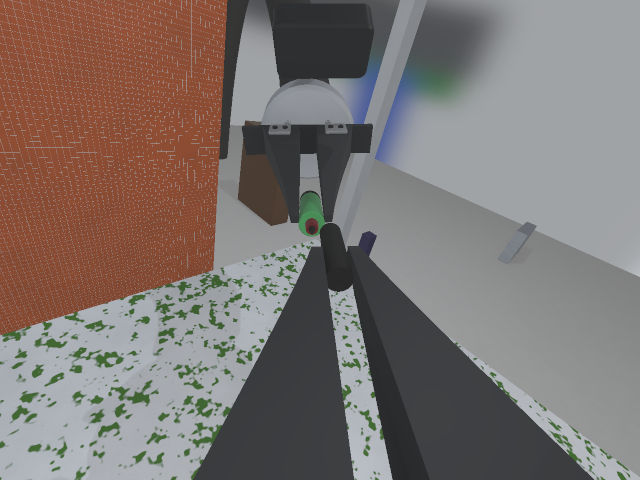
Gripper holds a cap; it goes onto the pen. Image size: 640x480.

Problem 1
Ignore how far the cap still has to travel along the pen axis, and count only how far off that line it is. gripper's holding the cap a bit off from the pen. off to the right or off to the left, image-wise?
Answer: to the right

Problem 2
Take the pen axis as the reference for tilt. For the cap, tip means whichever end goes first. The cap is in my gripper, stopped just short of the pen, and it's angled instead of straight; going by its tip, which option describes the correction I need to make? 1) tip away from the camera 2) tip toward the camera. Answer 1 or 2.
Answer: 1

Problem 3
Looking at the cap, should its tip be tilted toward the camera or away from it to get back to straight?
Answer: away

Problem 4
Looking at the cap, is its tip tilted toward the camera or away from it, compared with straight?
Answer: toward
